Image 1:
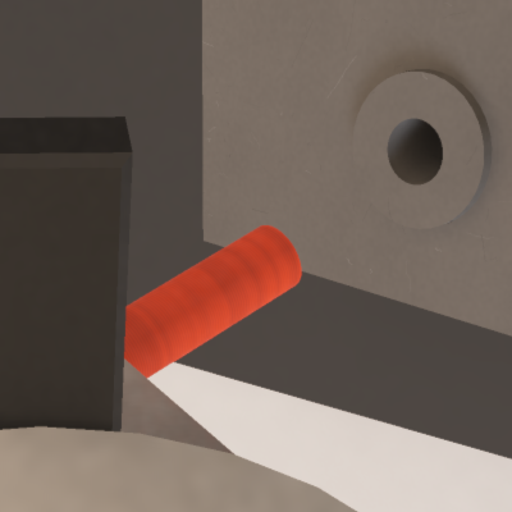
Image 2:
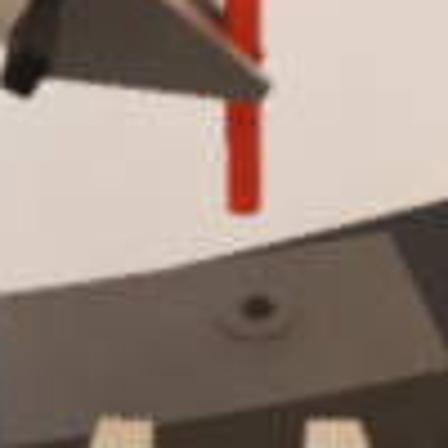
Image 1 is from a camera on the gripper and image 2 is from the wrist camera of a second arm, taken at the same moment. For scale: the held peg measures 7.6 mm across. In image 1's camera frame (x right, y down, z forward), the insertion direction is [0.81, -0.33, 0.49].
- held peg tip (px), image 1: (276, 256)
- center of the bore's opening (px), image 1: (414, 152)
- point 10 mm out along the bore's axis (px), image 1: (358, 170)
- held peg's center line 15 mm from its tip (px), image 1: (171, 321)
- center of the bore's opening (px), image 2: (257, 308)
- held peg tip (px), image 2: (243, 208)
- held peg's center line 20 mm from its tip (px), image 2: (243, 120)
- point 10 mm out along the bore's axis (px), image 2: (256, 275)
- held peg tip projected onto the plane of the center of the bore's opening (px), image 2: (247, 290)
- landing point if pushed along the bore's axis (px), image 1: (417, 205)

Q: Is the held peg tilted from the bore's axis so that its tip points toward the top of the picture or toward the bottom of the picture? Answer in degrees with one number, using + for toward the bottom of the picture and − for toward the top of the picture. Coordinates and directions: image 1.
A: -10

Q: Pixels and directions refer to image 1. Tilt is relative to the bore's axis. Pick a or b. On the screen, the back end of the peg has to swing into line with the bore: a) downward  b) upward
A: b

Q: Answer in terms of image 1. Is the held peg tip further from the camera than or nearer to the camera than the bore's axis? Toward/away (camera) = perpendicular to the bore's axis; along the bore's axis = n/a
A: further

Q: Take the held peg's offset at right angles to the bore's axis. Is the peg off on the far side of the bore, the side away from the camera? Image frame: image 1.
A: Yes

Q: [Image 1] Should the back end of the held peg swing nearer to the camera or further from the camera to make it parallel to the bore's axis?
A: nearer

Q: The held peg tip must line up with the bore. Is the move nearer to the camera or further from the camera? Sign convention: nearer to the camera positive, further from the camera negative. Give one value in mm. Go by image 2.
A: 6.0

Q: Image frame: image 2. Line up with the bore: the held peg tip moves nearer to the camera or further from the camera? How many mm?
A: nearer, 6.0 mm
